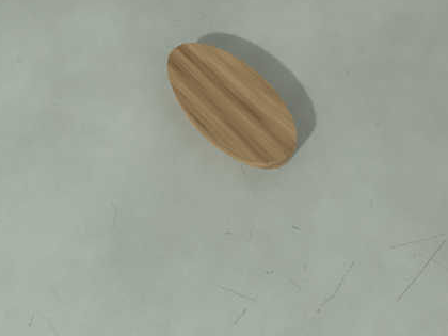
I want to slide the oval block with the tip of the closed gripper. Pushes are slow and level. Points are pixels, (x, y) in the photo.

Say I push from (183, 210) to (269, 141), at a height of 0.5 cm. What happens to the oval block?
It slides, and turns counterclockwise by about 35° (seen from above).
